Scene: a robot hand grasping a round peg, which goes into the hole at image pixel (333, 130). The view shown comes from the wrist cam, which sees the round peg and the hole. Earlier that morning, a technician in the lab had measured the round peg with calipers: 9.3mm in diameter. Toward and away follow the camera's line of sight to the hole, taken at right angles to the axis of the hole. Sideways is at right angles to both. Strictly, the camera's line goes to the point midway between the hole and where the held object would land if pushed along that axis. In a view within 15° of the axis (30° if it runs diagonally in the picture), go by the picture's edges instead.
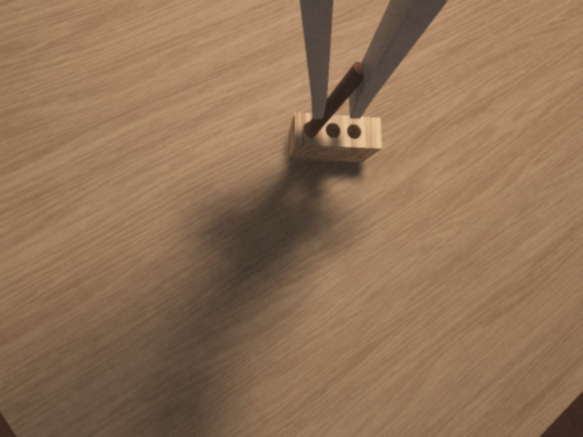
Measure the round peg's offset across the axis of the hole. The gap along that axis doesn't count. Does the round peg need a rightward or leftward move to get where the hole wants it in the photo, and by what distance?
Rightward, 14 mm
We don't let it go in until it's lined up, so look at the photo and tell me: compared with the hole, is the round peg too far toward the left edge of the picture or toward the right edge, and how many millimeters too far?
Toward the left edge, 14 mm
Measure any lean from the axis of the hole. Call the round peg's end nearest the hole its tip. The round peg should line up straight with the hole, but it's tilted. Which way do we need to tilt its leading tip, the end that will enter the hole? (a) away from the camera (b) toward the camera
a
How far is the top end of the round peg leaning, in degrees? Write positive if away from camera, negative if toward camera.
+20°
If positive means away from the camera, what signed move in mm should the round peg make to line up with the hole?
+13 mm
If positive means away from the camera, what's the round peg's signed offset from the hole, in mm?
-13 mm
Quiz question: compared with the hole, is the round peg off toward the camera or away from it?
Toward it
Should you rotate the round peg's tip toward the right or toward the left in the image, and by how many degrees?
Toward the right, 8°
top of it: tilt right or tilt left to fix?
left
